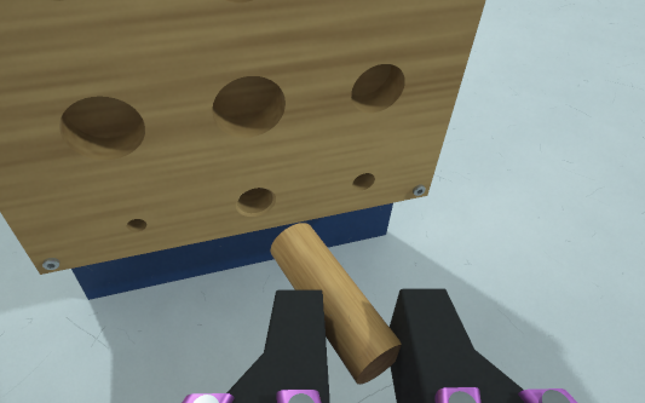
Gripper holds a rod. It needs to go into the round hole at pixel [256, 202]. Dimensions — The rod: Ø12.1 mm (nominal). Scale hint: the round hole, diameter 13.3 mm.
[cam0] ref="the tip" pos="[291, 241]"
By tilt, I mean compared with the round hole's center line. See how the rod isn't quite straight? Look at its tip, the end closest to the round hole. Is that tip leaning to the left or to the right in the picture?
Left

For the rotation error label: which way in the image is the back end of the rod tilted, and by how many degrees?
Right, 15.0°

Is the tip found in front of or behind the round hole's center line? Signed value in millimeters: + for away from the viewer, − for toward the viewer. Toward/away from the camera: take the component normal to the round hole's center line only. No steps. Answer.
-31.0

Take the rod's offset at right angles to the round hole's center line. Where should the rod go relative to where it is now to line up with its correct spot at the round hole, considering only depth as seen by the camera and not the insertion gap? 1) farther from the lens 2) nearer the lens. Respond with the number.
1

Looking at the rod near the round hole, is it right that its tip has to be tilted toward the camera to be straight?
No

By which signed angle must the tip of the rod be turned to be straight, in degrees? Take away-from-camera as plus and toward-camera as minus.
+3.4°
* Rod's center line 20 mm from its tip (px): [336, 303]
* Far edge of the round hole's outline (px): [259, 213]
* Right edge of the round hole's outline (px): [273, 197]
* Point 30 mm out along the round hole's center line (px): [275, 269]
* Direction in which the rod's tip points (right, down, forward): [-0.51, -0.59, 0.62]
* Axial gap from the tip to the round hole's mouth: 44.0 mm
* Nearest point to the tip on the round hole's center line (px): [285, 308]
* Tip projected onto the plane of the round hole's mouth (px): [256, 134]
